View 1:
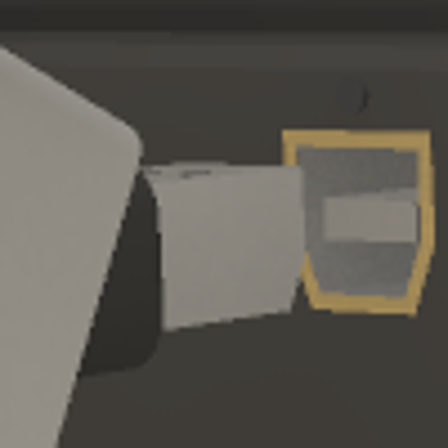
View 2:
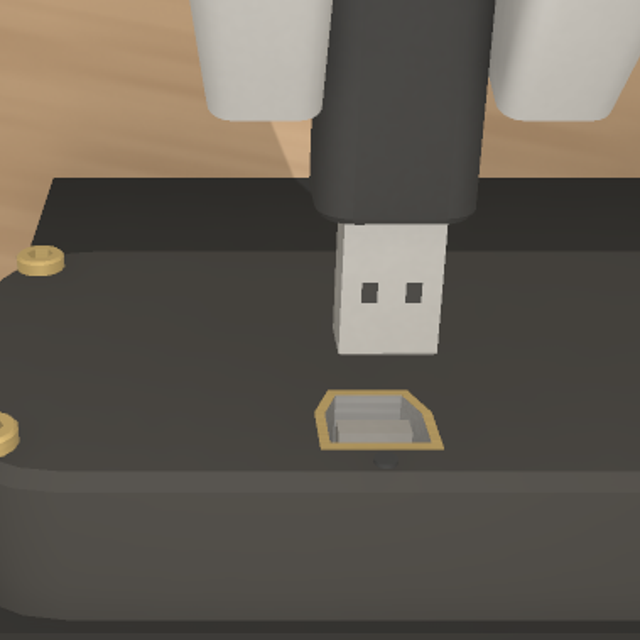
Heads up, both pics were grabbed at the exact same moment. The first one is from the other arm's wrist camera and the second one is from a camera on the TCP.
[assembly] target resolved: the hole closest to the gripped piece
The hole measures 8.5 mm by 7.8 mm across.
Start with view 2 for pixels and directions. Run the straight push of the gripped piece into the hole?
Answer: Yes. It's lined up and straight, so push it straight in.
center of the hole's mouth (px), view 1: (359, 221)
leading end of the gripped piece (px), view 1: (249, 236)
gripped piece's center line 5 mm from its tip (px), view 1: (178, 245)
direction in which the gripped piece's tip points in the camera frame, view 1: [0.52, -0.11, 0.85]
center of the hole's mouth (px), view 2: (374, 418)
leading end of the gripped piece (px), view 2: (381, 335)
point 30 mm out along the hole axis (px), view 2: (397, 81)
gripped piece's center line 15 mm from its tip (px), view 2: (391, 166)
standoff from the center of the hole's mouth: 8.1 mm
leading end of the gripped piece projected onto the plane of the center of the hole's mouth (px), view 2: (375, 418)
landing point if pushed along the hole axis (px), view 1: (358, 222)
